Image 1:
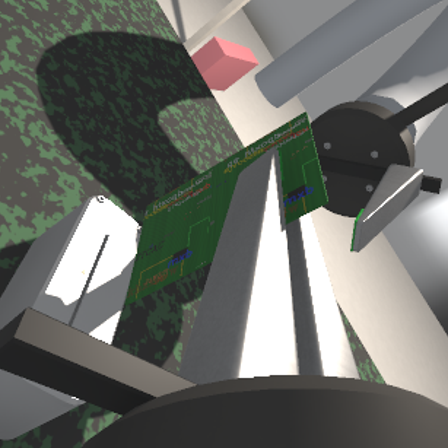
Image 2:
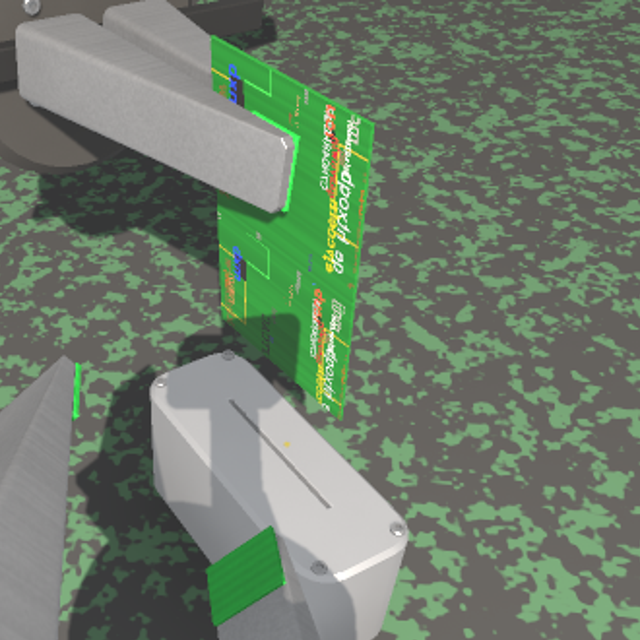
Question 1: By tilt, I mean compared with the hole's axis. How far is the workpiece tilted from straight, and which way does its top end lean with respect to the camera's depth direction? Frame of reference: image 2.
4 degrees, top end toward the camera
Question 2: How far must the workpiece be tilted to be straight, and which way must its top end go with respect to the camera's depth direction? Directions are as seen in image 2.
4 degrees, top end away from the camera
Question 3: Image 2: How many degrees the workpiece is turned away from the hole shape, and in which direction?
4° counterclockwise
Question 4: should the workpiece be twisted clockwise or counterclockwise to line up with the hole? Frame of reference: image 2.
clockwise
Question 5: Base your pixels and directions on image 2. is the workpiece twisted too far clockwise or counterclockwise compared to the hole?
counterclockwise
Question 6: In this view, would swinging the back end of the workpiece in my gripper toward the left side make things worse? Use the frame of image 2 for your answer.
Yes
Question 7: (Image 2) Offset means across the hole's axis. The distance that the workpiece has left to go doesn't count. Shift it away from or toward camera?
Toward
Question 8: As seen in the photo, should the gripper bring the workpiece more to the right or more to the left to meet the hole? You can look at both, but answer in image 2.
It should bring it more to the right.
